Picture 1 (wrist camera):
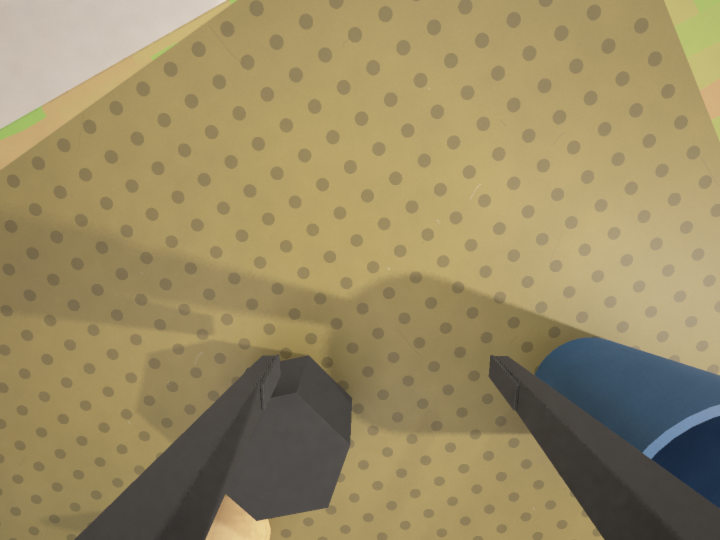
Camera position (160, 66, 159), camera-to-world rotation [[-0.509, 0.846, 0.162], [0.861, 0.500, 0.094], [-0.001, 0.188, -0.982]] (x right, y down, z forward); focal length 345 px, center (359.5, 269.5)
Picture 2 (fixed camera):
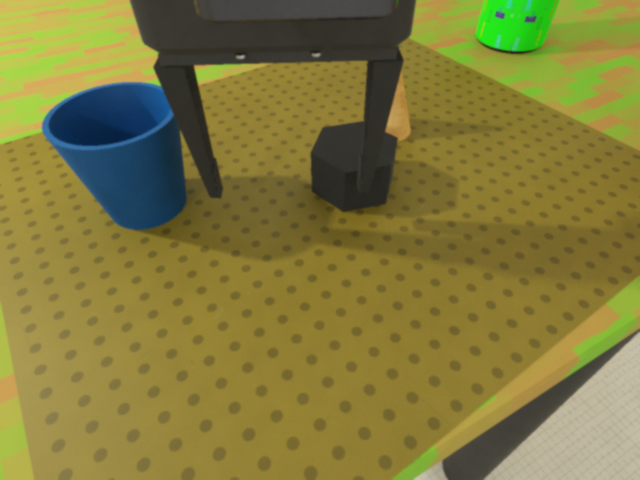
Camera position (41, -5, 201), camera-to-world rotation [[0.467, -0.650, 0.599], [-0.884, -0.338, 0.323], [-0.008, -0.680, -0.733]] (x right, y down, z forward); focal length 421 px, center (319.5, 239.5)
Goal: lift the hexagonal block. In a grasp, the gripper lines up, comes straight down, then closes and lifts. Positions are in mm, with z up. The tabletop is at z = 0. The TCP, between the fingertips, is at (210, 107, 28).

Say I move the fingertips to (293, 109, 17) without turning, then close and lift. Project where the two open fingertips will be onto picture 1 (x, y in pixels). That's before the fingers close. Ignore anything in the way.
(205, 496) and (384, 497)

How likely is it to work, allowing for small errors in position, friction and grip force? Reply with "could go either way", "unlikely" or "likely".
unlikely
